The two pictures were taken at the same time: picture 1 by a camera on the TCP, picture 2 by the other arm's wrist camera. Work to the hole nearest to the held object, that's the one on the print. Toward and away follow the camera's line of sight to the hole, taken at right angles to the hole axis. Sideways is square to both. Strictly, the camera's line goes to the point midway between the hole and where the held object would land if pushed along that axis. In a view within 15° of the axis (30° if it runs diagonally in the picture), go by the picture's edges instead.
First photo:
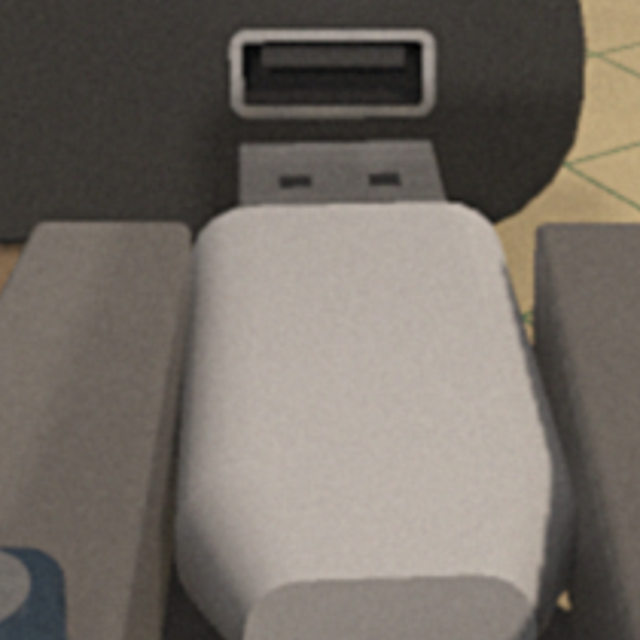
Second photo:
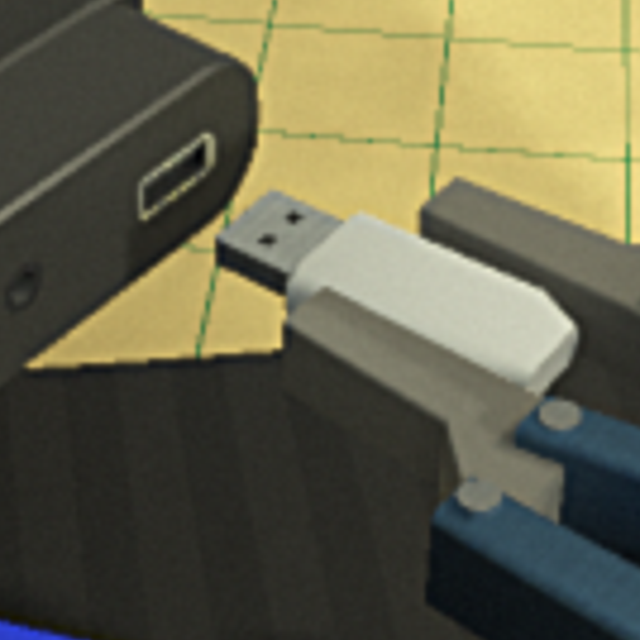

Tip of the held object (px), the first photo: [335, 174]
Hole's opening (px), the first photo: [332, 73]
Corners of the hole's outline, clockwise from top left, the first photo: [241, 40], [424, 39], [423, 106], [241, 107]
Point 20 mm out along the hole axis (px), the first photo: [335, 204]
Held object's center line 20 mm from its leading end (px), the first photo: [354, 337]
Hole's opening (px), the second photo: [176, 175]
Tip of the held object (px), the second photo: [242, 225]
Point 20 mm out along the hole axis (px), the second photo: [306, 241]
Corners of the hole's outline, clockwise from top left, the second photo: [143, 184], [207, 136], [207, 167], [143, 214]
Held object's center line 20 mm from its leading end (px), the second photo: [380, 289]
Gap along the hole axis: 10.4 mm
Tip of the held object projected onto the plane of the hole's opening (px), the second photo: [176, 192]
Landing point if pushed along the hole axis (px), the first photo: [333, 109]

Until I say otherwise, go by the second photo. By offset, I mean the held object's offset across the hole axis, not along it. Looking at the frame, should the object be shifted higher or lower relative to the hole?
Higher

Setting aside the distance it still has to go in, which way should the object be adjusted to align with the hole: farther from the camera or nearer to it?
Nearer

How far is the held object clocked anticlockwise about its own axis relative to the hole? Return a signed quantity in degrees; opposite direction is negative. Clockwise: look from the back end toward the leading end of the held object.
0

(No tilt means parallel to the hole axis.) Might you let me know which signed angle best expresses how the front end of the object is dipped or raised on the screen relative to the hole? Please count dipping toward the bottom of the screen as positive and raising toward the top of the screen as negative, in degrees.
+2°

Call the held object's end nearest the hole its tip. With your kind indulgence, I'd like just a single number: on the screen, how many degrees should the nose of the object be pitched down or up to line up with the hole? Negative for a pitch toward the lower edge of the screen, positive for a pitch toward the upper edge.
+2°

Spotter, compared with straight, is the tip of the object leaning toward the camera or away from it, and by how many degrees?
Toward the camera, 2°
